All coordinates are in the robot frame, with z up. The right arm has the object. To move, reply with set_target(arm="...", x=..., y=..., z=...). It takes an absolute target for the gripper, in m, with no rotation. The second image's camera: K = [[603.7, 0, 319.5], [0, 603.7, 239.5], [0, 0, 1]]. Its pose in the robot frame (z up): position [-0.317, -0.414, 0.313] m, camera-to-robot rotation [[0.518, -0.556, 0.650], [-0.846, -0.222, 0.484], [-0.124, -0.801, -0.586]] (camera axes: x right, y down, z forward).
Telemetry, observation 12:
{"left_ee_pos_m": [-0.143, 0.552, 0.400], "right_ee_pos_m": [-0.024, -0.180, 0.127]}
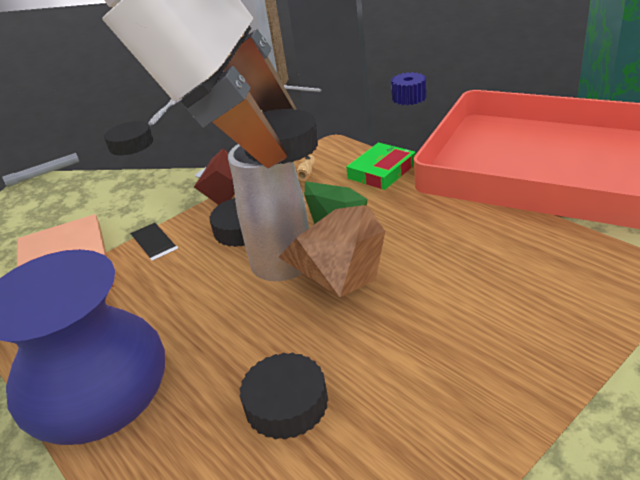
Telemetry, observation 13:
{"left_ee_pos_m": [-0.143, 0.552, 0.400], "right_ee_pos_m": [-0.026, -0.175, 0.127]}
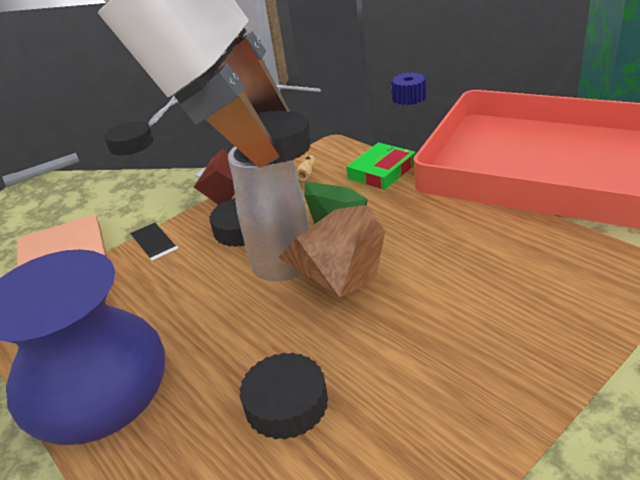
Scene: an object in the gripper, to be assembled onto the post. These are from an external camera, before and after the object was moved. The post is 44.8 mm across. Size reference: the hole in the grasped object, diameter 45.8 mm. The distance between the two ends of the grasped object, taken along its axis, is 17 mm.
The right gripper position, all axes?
[-0.026, -0.175, 0.127]
